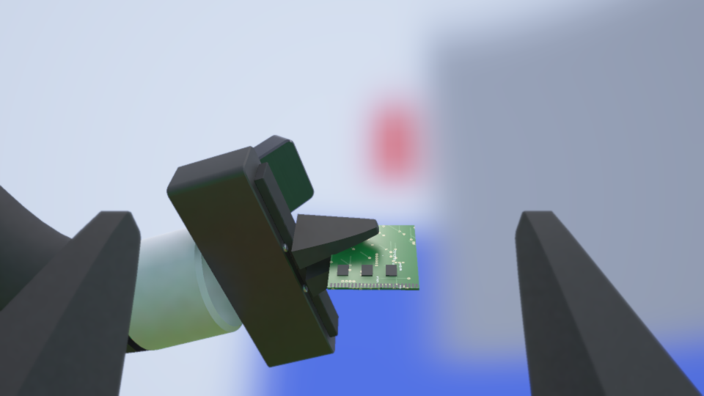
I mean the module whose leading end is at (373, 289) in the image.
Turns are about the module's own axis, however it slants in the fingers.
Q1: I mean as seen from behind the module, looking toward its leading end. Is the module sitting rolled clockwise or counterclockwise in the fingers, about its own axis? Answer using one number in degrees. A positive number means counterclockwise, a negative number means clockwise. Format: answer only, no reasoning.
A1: 17
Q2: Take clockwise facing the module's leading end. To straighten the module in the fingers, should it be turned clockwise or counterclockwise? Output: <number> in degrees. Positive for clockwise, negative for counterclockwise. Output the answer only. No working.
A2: -17
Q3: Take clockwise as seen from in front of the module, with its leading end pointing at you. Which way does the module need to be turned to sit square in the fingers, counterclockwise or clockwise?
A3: counterclockwise
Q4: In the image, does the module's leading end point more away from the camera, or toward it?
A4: toward
